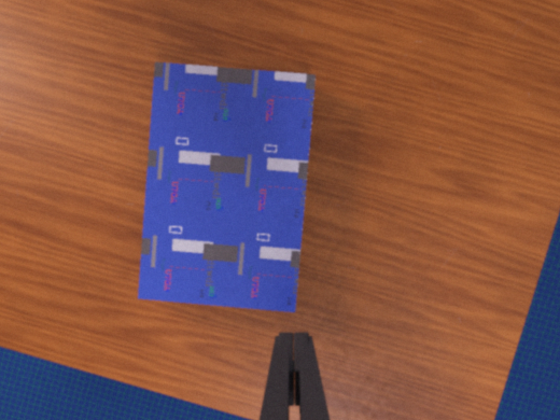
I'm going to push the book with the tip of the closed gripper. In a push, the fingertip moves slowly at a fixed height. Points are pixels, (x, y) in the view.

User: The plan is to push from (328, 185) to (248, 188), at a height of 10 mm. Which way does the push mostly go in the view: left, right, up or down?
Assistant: left

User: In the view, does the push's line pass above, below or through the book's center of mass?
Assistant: Through it

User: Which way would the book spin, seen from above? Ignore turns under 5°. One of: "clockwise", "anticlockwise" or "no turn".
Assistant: no turn
